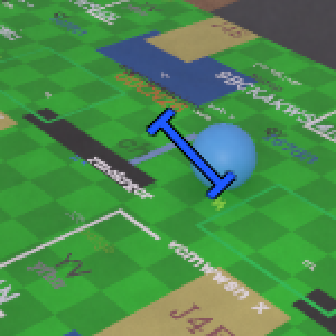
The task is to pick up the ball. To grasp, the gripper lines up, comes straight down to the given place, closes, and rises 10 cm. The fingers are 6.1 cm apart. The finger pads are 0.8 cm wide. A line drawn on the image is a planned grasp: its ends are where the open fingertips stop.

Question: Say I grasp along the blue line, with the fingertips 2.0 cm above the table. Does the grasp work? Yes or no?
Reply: No
